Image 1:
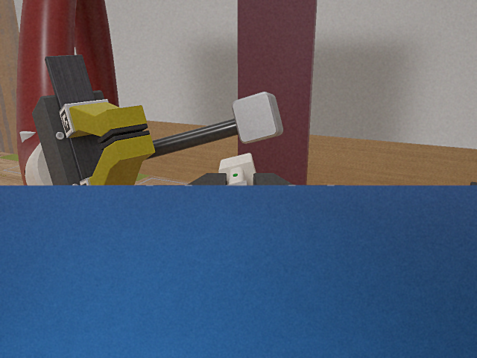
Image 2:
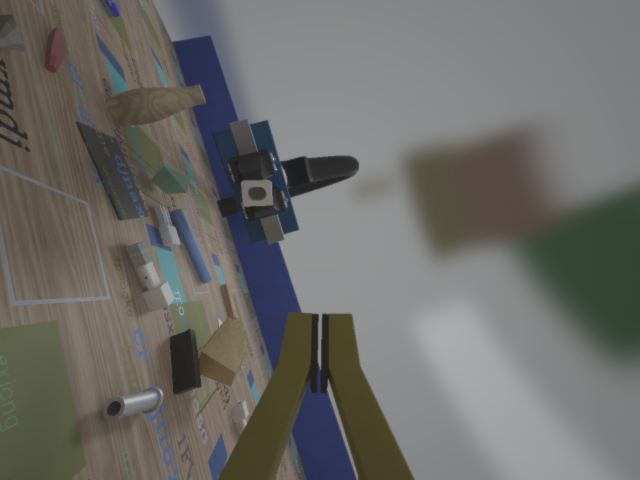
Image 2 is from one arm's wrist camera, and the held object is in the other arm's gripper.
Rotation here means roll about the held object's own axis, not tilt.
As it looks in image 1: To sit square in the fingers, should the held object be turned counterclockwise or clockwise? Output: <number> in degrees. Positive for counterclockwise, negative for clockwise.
-14
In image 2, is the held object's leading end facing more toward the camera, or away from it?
Toward
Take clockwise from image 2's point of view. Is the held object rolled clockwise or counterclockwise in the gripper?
Clockwise
